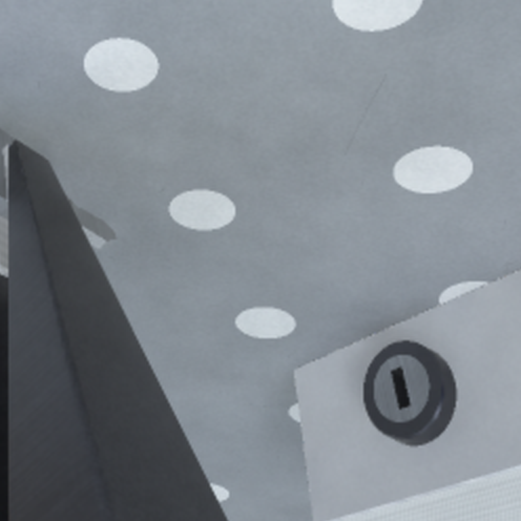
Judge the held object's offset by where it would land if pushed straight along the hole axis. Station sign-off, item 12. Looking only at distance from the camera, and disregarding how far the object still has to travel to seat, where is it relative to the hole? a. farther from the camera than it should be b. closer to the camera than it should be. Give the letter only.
a

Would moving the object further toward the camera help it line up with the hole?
Yes

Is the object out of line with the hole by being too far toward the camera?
No

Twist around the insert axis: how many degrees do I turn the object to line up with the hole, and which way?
19°, clockwise

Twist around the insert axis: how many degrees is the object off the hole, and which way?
19°, counterclockwise
